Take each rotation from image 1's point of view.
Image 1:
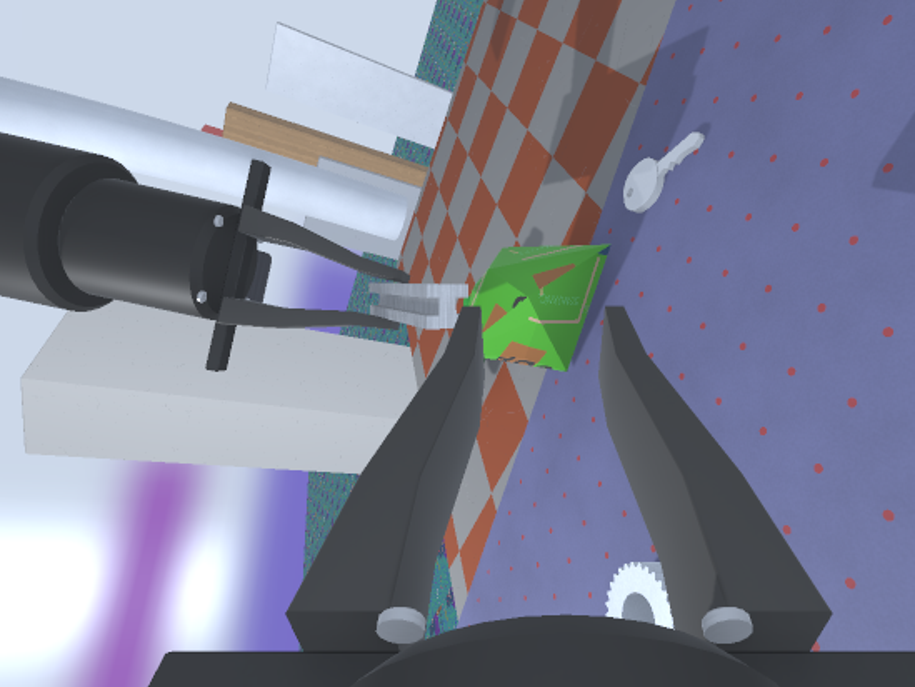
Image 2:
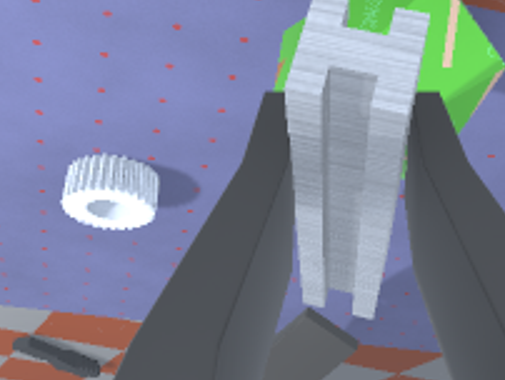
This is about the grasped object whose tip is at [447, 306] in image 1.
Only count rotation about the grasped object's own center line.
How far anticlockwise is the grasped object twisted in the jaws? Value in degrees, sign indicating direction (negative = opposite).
14
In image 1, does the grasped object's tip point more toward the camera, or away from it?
toward
